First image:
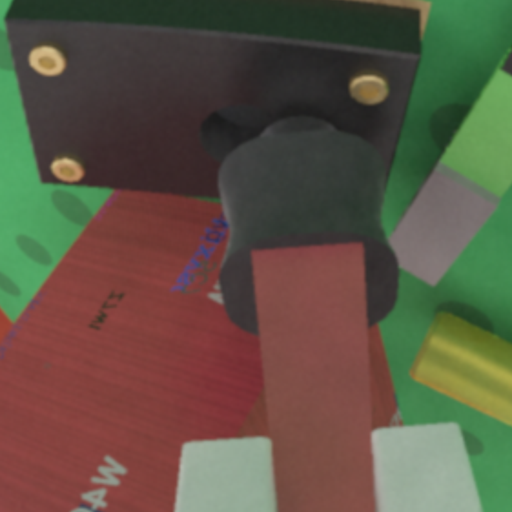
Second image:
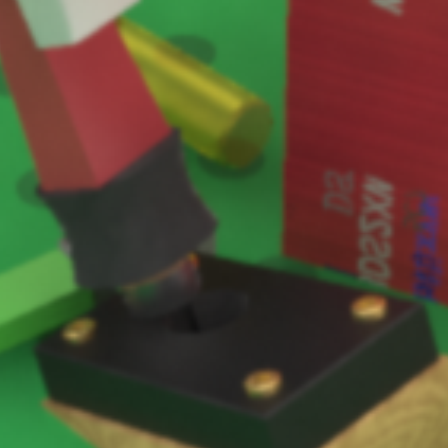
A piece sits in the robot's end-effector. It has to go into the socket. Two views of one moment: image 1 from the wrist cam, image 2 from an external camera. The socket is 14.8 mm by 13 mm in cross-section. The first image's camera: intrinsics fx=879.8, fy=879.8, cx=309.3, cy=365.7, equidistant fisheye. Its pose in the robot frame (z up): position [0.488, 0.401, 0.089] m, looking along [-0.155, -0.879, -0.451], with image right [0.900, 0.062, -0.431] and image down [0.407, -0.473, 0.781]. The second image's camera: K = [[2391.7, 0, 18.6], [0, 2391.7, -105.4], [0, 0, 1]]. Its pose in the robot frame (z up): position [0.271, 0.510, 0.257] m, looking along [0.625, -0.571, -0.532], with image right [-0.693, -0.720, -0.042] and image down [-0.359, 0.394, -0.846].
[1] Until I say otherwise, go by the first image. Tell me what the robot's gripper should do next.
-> Tilt the piece's rear end 7 degrees to the left and 2 degrees away from the viewer, pivoting on its tip. Twist it 8 degrees clockwise, as seen from its rear end. Move the piece 0.71 cm to the left and 0.14 cm away from the viewer. Then slide it straight in.
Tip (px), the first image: (299, 145)
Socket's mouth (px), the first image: (246, 138)
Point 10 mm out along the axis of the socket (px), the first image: (238, 196)
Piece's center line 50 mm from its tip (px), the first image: (326, 507)
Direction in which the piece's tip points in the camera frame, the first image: [-0.06, -0.87, 0.48]
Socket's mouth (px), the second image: (206, 311)
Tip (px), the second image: (166, 299)
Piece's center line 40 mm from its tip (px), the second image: (64, 59)
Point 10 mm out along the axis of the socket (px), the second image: (188, 251)
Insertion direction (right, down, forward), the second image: [0.29, 0.92, 0.25]
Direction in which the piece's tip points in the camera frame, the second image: [0.38, 0.91, 0.17]
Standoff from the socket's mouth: 0.13 cm
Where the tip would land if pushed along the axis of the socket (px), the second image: (168, 307)
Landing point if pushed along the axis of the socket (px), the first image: (300, 138)
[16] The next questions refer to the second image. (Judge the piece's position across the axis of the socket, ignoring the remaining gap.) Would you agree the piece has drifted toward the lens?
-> No
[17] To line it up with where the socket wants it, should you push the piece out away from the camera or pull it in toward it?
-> Pull in
